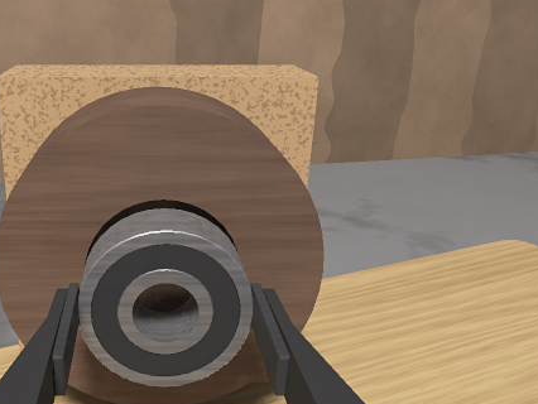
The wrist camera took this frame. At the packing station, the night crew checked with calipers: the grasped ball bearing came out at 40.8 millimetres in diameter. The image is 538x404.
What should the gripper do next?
It's lined up and straight, so guide it straight in.
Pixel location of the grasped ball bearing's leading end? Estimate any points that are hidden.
[163, 284]
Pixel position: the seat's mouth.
[162, 274]
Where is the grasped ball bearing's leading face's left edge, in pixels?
[83, 290]
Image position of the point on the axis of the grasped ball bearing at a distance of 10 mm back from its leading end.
[164, 302]
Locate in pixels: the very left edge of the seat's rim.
[85, 279]
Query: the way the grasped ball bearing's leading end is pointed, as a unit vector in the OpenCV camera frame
[0.00, -0.39, 0.92]
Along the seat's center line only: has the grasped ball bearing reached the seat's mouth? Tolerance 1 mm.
No
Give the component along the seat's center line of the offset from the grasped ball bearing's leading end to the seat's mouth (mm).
6.8
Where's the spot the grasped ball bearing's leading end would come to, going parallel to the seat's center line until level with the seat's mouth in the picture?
[162, 273]
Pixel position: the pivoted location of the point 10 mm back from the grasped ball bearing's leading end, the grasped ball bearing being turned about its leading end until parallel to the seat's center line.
[164, 302]
